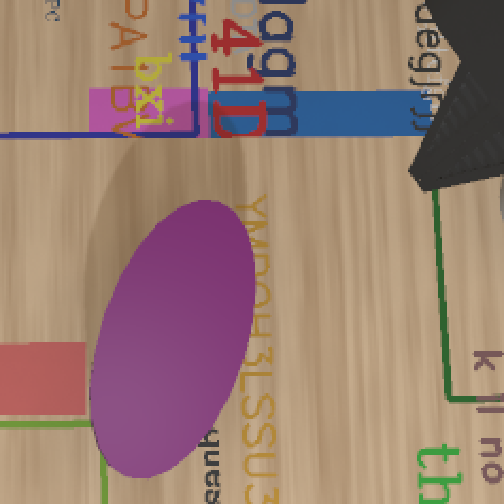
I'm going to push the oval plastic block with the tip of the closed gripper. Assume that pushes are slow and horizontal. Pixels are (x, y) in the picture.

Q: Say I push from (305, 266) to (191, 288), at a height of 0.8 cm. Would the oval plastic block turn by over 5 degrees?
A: Yes.
